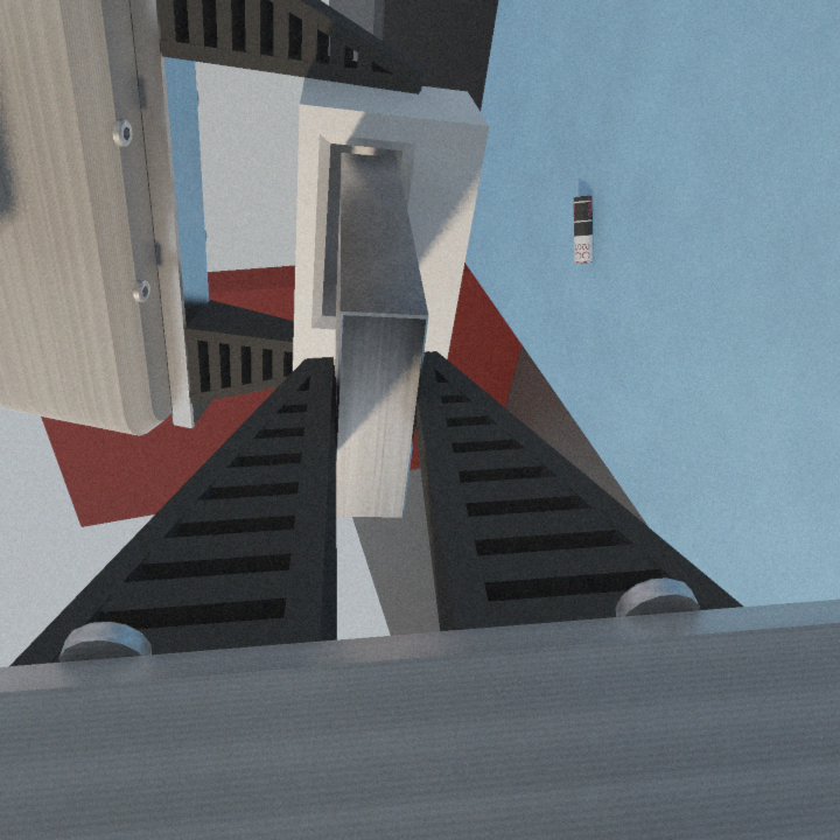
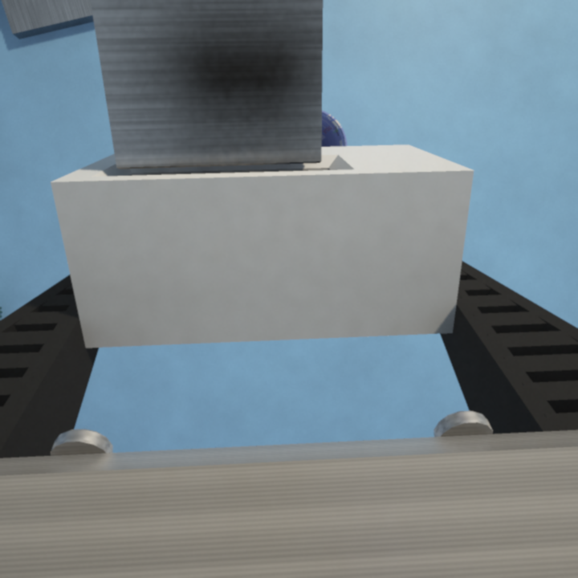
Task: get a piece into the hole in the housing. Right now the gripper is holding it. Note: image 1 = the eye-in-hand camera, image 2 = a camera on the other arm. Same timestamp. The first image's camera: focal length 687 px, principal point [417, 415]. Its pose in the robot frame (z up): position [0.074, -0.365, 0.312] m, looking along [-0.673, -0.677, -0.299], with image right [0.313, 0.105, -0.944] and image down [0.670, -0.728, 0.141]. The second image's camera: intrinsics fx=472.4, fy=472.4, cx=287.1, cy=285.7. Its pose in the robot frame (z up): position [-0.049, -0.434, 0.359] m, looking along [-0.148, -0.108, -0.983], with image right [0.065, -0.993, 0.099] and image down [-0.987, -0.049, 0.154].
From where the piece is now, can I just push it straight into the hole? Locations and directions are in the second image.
Yes. It's lined up and straight, so push it straight in.

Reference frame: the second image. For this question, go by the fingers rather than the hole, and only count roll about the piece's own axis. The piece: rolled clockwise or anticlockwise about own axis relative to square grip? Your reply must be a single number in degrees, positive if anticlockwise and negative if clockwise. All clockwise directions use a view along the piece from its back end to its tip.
-6
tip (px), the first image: [364, 239]
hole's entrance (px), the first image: [359, 243]
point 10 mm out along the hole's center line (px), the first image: [360, 265]
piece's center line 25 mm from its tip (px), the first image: [368, 300]
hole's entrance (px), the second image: [228, 164]
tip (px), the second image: [222, 161]
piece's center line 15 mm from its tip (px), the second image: [215, 62]
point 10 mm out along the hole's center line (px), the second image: [223, 99]
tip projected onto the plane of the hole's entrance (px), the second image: [222, 163]
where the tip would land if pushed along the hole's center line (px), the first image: [364, 238]

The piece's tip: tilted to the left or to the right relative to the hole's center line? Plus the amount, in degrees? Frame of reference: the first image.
0 degrees
